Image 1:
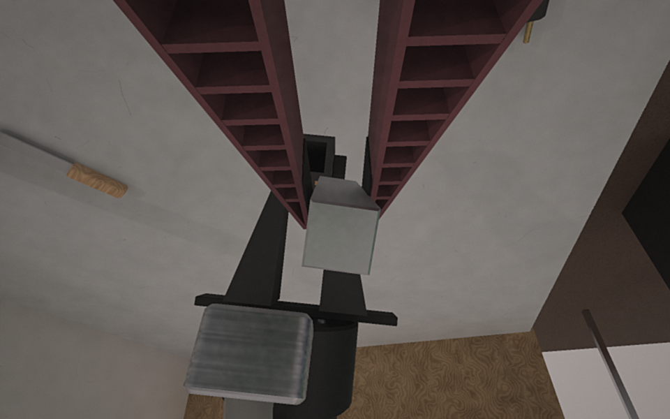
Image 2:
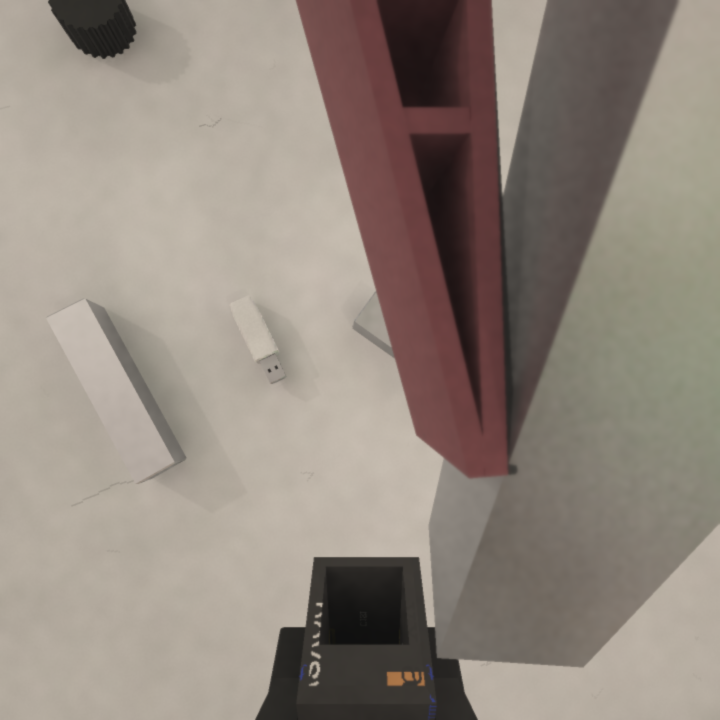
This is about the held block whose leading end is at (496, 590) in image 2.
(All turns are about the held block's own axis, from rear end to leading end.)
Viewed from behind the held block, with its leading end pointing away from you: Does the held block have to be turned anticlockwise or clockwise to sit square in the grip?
anticlockwise
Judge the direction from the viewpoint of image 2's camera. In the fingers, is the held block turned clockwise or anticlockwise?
clockwise
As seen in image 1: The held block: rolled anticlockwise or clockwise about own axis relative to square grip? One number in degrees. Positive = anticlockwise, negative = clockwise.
-10
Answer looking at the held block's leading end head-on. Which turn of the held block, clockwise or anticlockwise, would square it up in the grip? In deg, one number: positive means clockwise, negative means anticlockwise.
10
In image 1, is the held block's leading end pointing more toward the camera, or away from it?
away
